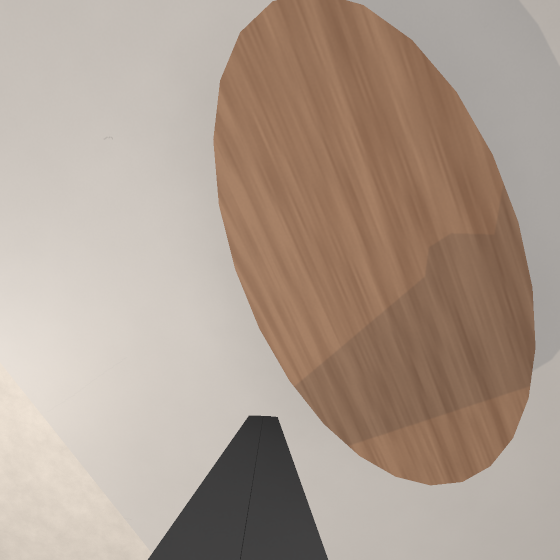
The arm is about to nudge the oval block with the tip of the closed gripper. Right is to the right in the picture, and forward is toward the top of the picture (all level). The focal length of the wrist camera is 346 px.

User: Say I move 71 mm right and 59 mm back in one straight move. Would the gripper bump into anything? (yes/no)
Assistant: no
